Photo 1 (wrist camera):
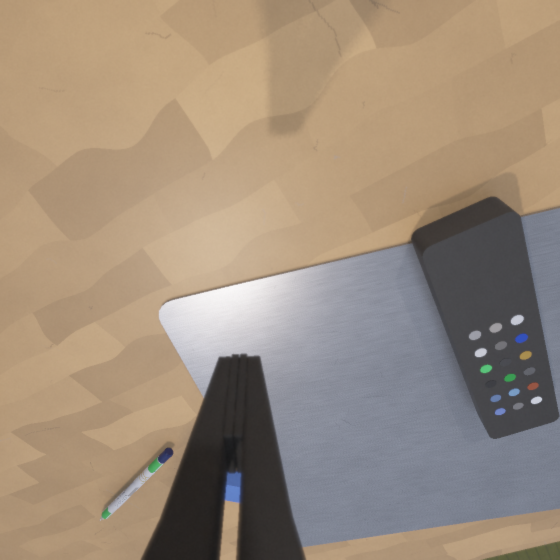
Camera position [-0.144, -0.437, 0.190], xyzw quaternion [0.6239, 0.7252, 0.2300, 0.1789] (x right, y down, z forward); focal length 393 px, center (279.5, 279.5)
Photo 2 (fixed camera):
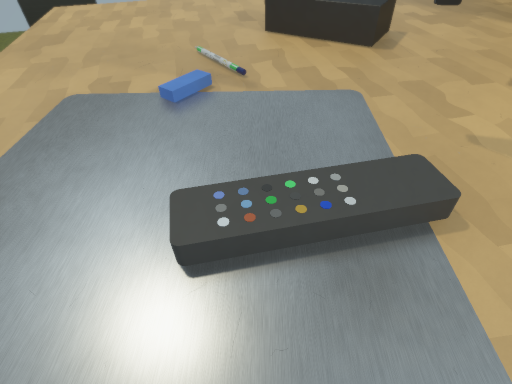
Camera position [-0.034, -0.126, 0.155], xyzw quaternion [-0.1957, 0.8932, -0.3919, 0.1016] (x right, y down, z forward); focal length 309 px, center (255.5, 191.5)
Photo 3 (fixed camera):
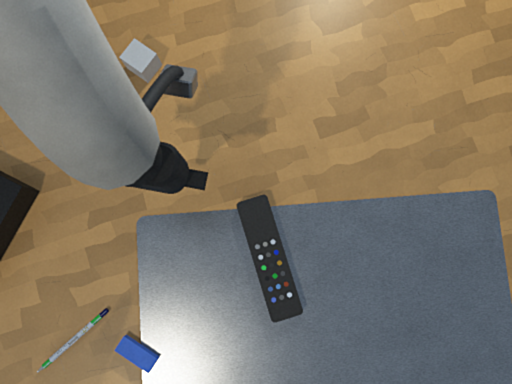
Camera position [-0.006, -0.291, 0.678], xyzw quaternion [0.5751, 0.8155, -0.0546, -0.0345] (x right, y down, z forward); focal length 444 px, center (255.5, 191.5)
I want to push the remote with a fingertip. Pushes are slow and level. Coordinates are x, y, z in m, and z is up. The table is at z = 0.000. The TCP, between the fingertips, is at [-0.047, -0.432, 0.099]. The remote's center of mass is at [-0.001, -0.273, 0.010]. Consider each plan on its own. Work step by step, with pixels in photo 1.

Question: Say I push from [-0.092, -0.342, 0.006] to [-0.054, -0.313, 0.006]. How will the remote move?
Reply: Center of mass: [494, 338]
Path: [445, 180] to [467, 254]
The line of the push goes through the center of mass.
That leaves almost no lever to turn it.
Answer: It slides along with almost no turn.

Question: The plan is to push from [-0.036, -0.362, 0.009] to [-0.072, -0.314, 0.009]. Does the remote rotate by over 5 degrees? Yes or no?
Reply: Center of mass: [494, 338]
Path: [374, 273] to [483, 227]
Looking along the push, its line passes 0.082 m left of the center of mass.
Pushing on the left turns it clockwise.
Answer: Yes
